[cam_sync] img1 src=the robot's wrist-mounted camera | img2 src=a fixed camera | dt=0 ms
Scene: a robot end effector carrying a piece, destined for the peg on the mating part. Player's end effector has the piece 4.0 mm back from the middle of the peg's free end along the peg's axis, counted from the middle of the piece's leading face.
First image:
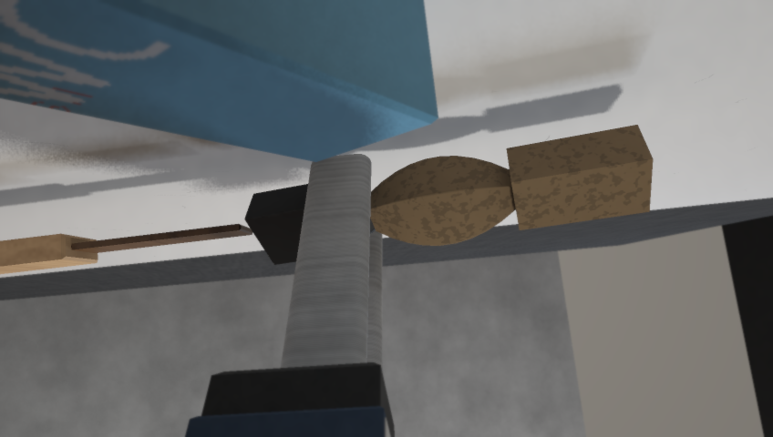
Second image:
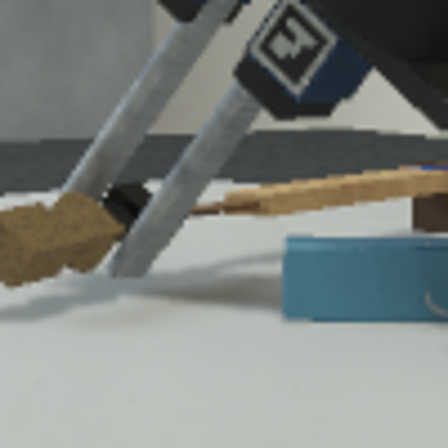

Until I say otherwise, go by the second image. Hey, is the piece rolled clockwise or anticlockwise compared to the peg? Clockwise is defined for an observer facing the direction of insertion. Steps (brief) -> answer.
Across its leading end, its midline runs from (128, 193) to (175, 235)
Matched to the peg, that would run from (121, 212) to (182, 215)
So it's rolled about 38° clockwise
So: clockwise
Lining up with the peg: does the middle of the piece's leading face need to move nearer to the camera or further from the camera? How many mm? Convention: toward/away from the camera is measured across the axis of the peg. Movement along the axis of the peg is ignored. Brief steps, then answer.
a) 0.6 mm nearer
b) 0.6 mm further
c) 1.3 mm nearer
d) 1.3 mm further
The second image: leading end at (151, 214), peg at (157, 216)
The first image: leading end at (263, 230), peg at (247, 229)
Let g be the gap along the axis, d the offset away from the second image's camera, and s the offset downward in the second image
s ≈ -0.6 mm
In the second image it looks 1.1 mm out along the axis: 0.56 g + 0.83 d = 1.1
In the first image it looks 3.3 mm out along the axis: 0.95 g + 0.31 d = 3.3
Solving: g = 3.9 mm, d = -1.3 mm
So: d
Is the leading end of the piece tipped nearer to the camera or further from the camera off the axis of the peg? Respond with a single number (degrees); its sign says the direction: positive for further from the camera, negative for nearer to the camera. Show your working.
Leading end at (151, 214)
50 mm back along its center line: (53, 237)
If it were straight, that would be at (16, 232)
The difference has a component of 34.0 px nearer to the camera
At about 3.9 px/mm, that's 34.0 / 3.9 = 8.7 mm
Its tail end leans asin(8.7 / 50) = 10° that way, so its leading end points further from the camera
So: 10
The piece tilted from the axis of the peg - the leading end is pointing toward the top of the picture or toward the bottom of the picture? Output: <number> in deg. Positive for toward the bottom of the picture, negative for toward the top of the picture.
-2
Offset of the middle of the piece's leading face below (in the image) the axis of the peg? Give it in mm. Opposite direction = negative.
-0.6
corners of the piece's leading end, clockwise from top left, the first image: (252, 192), (281, 239), (273, 266), (243, 219)
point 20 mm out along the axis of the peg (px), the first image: (339, 218)
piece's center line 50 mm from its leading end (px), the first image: (504, 191)
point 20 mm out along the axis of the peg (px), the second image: (105, 223)
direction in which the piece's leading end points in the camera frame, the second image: [0.36, -0.16, 0.92]
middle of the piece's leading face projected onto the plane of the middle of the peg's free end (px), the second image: (161, 213)
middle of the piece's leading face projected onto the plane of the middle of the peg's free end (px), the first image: (245, 232)
